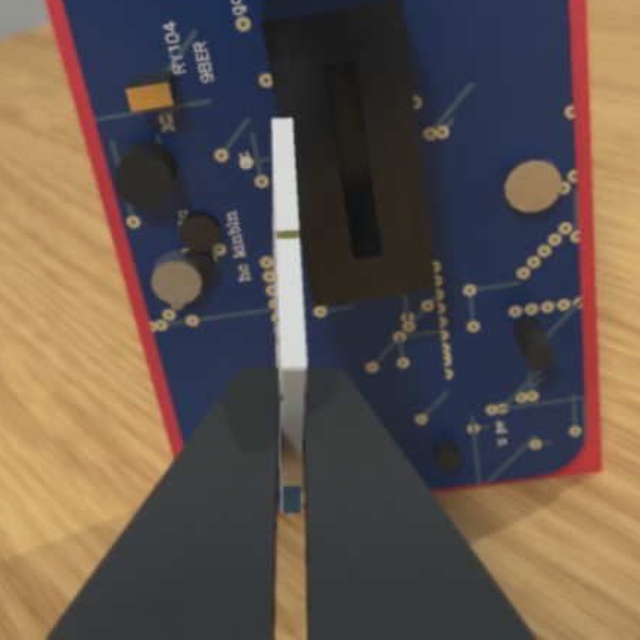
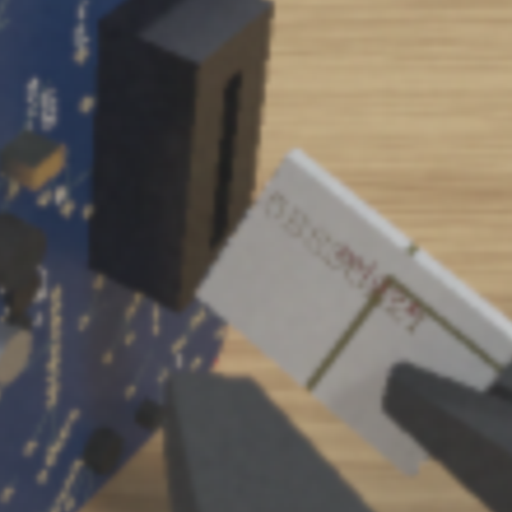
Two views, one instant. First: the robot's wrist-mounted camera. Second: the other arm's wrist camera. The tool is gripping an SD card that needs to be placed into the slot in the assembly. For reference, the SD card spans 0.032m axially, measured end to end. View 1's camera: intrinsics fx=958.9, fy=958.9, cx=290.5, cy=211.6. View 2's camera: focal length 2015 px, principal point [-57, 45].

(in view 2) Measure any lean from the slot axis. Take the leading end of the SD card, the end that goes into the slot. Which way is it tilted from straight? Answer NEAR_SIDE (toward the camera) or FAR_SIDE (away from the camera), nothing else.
NEAR_SIDE
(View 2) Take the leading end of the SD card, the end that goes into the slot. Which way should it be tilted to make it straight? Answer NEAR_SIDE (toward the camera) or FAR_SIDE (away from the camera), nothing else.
FAR_SIDE
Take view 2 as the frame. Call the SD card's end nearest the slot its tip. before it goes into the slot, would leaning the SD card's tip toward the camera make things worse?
yes
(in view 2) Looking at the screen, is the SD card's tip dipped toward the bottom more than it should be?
No
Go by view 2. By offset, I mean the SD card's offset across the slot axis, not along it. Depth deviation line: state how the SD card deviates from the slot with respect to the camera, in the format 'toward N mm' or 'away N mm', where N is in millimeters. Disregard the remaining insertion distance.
toward 6.7 mm
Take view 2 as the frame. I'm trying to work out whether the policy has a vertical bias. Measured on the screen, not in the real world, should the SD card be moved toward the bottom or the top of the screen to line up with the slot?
Top
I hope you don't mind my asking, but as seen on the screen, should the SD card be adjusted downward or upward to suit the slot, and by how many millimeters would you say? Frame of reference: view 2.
Upward, 5.5 mm
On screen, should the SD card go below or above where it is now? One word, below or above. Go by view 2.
above
